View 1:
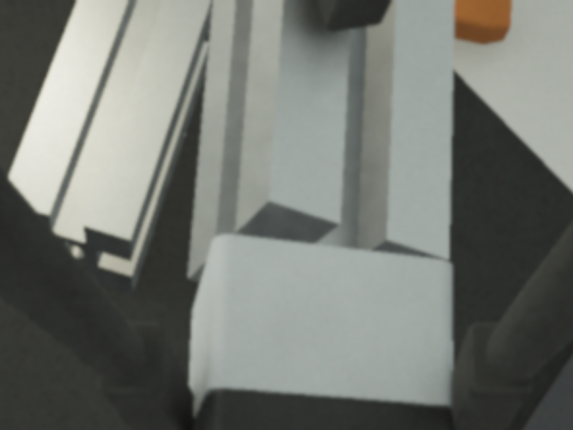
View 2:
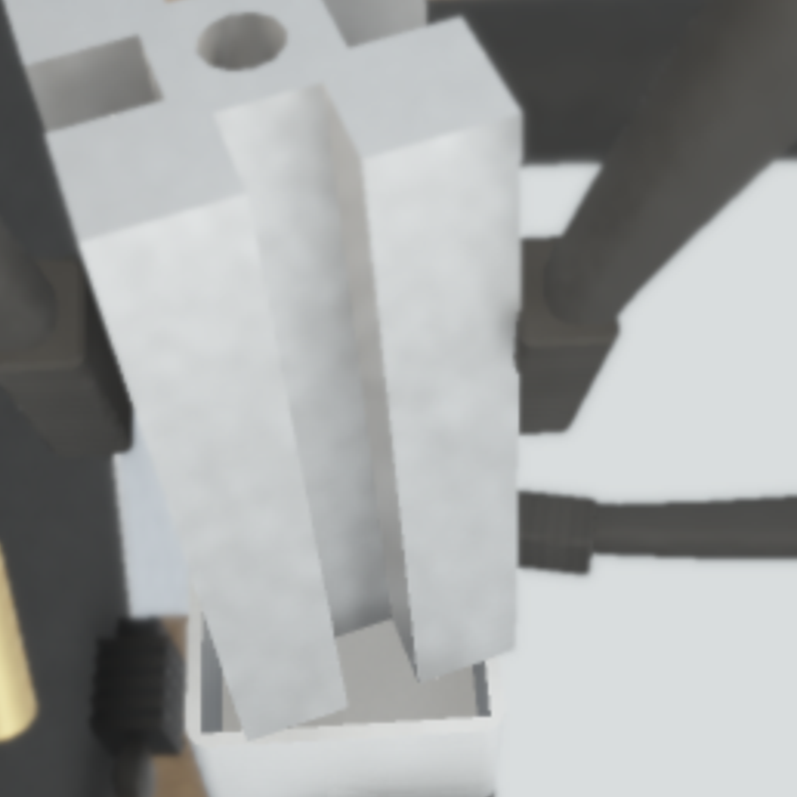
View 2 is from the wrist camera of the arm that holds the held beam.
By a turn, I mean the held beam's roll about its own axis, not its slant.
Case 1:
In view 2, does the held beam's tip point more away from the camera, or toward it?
Away
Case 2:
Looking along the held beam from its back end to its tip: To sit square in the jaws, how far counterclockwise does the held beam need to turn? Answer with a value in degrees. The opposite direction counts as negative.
-16
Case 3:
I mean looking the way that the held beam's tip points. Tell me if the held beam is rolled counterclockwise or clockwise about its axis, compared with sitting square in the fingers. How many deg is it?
Counterclockwise, 16°
